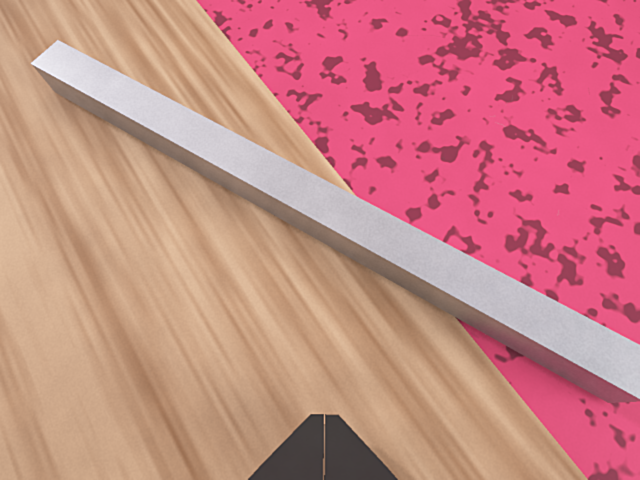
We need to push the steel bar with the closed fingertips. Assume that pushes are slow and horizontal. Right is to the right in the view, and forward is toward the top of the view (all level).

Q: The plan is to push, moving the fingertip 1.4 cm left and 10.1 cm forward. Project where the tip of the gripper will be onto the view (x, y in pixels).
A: (289, 161)

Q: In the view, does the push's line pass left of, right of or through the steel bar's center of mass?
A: Through it

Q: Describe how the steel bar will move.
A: It slides along with almost no turn.

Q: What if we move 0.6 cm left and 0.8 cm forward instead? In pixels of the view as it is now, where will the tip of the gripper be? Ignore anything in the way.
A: (305, 398)

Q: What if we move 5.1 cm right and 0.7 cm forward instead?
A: (479, 404)
